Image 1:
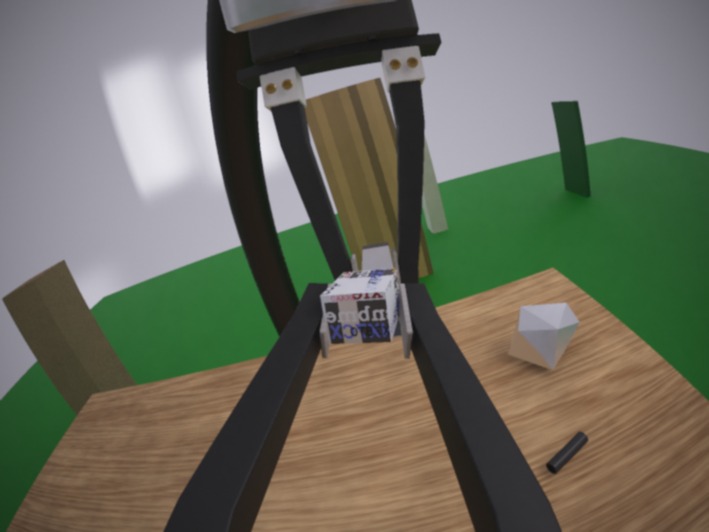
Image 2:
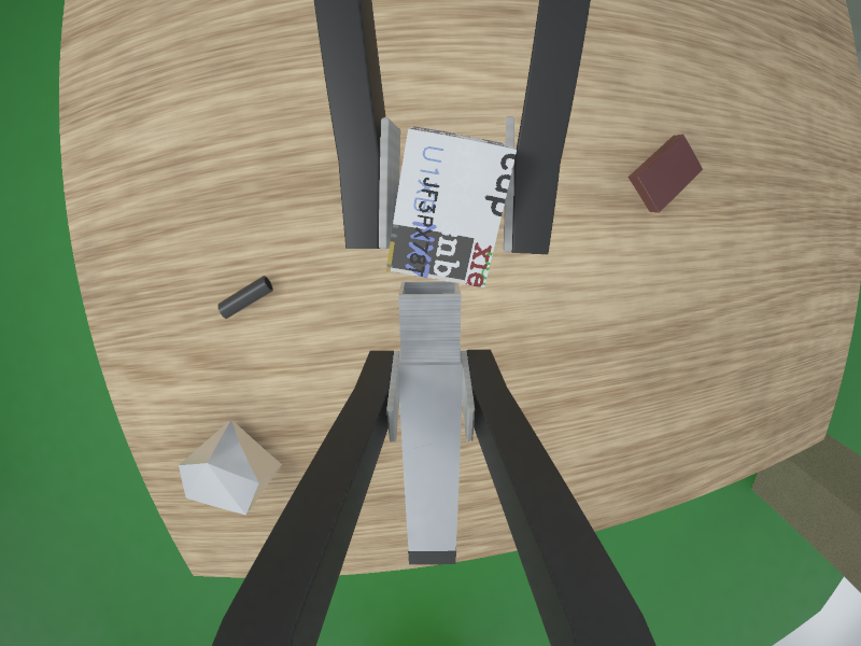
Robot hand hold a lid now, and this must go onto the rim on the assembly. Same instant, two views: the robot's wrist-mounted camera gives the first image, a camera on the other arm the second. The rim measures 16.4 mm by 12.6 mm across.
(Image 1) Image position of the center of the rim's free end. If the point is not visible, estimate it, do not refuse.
(383, 326)

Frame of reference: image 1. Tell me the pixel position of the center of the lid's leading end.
(372, 290)

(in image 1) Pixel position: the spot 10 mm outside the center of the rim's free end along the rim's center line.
(384, 338)

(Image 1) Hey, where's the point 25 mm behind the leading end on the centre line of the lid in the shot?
(358, 315)

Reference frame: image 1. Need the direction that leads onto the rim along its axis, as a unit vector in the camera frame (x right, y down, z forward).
[0.03, -0.32, 0.95]

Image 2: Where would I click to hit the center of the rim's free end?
(429, 287)

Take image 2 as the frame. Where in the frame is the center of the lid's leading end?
(436, 265)

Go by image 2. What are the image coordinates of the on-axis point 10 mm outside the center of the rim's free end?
(429, 252)

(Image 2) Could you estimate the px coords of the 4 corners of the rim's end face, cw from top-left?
(401, 281), (457, 281), (461, 294), (398, 294)

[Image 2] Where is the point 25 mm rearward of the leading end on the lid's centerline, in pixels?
(457, 152)

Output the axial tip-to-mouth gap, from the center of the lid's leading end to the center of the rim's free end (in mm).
12 mm

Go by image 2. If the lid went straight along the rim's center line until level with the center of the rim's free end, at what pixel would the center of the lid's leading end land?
(436, 316)

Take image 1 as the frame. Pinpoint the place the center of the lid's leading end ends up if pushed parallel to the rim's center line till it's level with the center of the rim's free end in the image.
(372, 279)

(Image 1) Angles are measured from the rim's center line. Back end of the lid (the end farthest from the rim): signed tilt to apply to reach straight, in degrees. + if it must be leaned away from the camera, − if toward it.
5°

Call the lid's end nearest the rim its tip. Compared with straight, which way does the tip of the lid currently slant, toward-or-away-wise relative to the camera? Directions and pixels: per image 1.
Away from the camera

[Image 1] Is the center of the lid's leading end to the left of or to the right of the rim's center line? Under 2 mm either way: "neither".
left

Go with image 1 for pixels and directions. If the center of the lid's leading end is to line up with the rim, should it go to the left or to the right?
right

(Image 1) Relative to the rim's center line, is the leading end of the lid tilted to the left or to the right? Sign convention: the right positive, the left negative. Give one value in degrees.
11

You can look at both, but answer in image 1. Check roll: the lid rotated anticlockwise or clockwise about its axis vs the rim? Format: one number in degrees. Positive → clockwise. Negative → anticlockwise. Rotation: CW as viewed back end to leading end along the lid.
1

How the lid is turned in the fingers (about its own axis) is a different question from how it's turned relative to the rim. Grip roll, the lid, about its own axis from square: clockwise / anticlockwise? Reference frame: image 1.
anticlockwise

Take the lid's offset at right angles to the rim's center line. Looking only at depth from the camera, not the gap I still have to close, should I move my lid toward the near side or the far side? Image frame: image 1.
Toward the far side.

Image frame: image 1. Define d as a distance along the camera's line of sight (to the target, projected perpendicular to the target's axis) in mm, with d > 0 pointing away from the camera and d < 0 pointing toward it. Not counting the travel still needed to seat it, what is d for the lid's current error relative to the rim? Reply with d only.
-22

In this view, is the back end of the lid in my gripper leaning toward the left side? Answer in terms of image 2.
No

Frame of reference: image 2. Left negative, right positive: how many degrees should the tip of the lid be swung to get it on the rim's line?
10°

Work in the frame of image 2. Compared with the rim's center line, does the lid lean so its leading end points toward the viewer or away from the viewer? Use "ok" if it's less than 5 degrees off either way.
away

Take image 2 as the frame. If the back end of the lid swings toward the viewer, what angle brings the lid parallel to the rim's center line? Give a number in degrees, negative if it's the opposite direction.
-6
